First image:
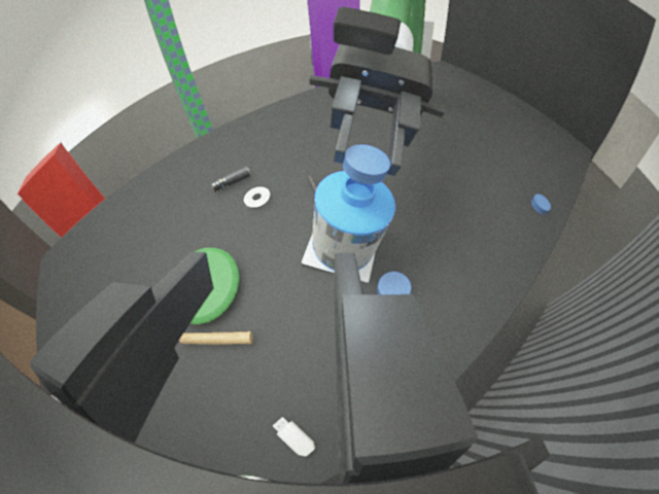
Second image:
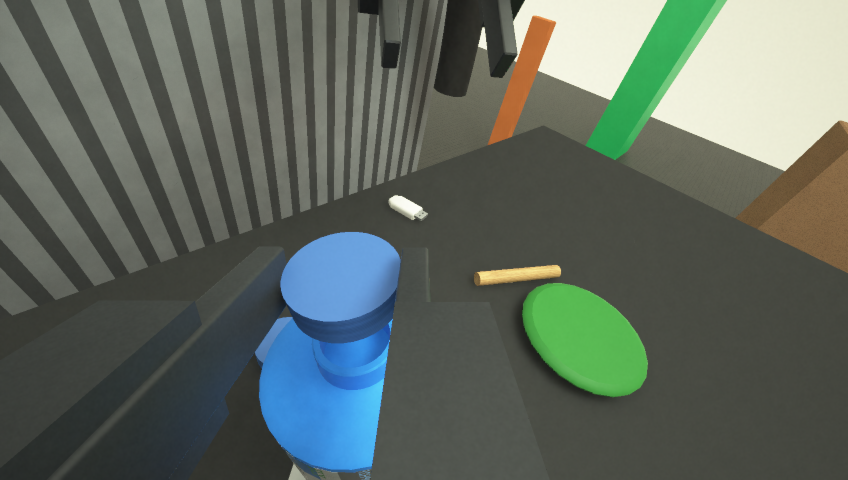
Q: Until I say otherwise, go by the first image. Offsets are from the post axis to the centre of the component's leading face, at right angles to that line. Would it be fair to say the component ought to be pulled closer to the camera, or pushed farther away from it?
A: pushed
